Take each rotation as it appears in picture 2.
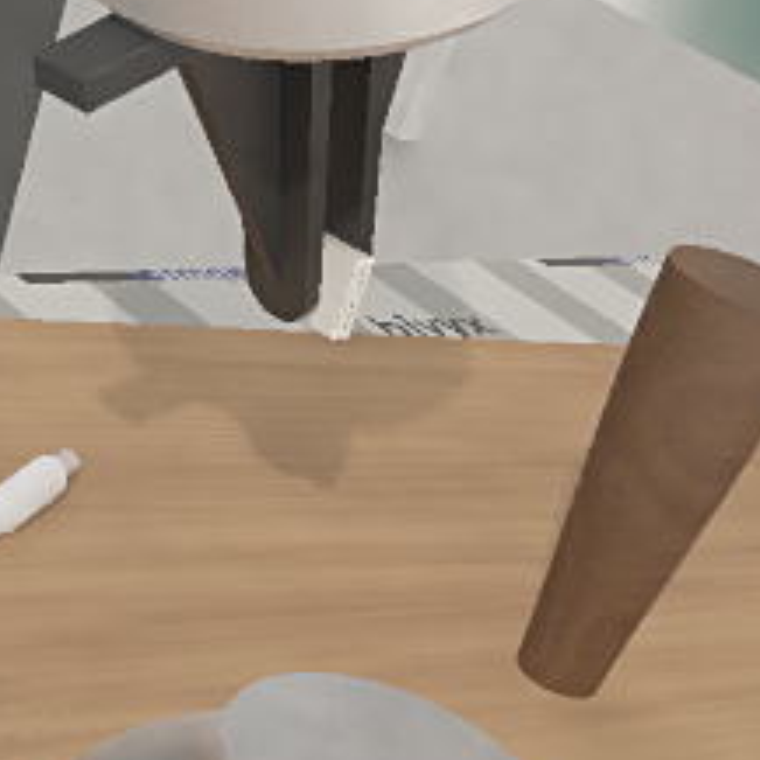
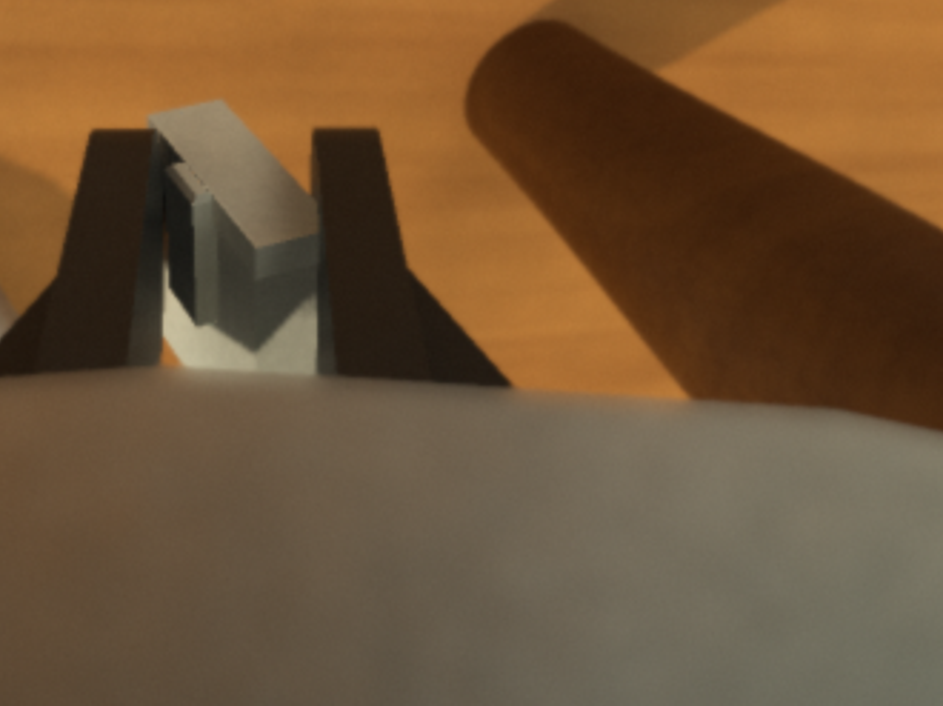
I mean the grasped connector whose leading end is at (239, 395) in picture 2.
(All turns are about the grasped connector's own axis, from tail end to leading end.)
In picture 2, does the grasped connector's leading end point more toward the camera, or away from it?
Away

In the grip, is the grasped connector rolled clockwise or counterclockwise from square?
Counterclockwise
